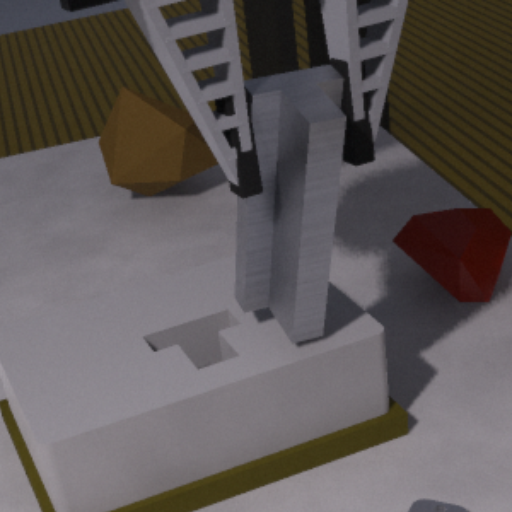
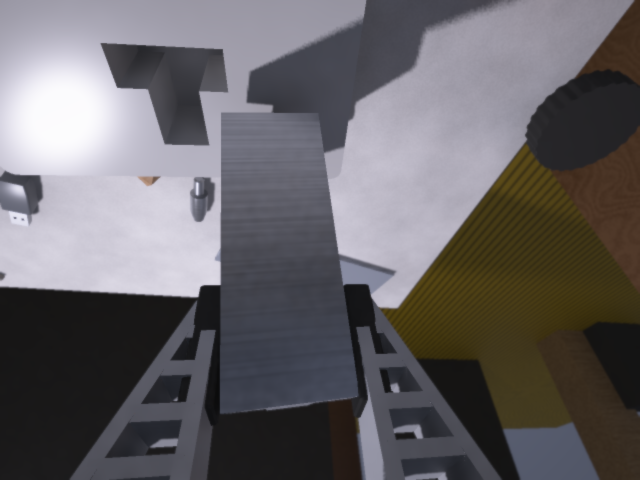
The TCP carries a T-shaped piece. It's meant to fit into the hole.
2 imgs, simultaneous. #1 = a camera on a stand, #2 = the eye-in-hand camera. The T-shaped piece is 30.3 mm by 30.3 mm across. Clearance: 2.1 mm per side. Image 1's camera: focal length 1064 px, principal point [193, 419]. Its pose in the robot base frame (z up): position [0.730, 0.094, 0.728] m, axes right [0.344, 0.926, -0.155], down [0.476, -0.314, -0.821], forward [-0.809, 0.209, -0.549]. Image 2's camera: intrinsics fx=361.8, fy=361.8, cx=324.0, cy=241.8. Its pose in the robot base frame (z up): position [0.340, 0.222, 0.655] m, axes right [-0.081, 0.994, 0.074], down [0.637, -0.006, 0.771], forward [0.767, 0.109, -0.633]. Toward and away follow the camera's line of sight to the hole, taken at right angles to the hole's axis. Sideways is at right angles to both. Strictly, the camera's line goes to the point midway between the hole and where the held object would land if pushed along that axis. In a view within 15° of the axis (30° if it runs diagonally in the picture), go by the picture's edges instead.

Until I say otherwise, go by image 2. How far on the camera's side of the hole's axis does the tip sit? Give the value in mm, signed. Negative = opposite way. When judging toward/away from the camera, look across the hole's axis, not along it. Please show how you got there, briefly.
Image 2: tip at [271, 144], hole at [176, 101]
Image 1: tip at [289, 313], hole at [201, 342]
Let g be the gap along the axis, d the offset away from image 2's camera, and s the offset to the right in image 2
s ≈ 32.7 mm
In image 2 it looks 0.0 mm out along the axis: 0.54 g + 0.82 d - 0.18 s = 0.0
In image 1 it looks 4.6 mm out along the axis: 0.87 g - 0.49 d = 4.6
Solving: g = 6.8 mm, d = 2.7 mm
Answer: -2.7
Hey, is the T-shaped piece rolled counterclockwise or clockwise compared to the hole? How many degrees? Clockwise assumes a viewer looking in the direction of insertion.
clockwise, 1°
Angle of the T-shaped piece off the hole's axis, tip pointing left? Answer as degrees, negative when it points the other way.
7
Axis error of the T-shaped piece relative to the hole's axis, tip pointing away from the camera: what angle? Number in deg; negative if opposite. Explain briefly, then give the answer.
Tip at [271, 144]
50 mm back along its center line: [280, 278]
If it were straight, that would be at [267, 258]
The difference has a component of 23.9 px away from the camera
At about 2.19 px/mm, that's 23.9 / 2.19 = 10.9 mm
Its rear end leans asin(10.9 / 50) = 13° that way, so its tip points towards the camera
Answer: -13
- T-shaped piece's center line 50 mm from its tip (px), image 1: [299, 193]
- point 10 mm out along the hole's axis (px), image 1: [197, 317]
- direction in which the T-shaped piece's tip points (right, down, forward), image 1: [0.01, 0.70, 0.71]
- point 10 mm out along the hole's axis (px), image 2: [170, 117]
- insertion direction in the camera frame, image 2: [-0.07, -0.77, 0.63]
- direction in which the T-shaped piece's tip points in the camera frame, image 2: [-0.12, -0.90, 0.42]
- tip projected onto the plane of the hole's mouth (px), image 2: [271, 133]
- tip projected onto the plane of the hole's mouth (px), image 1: [291, 329]
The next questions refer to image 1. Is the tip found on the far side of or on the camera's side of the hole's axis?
camera's side
